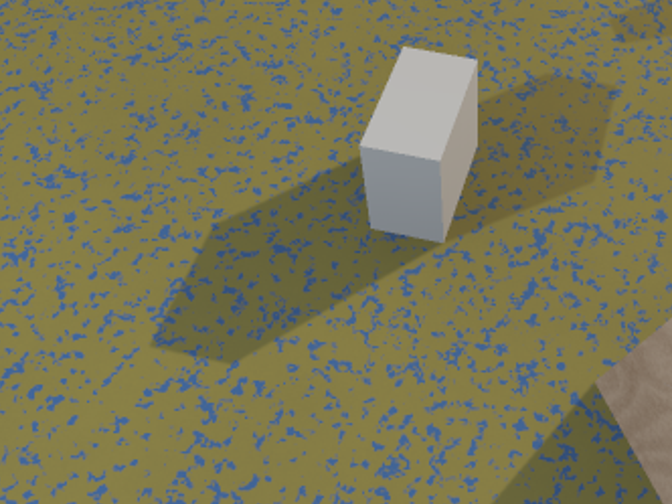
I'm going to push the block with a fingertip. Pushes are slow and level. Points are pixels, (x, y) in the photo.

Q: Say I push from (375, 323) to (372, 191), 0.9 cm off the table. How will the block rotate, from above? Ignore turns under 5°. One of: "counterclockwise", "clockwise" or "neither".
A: clockwise
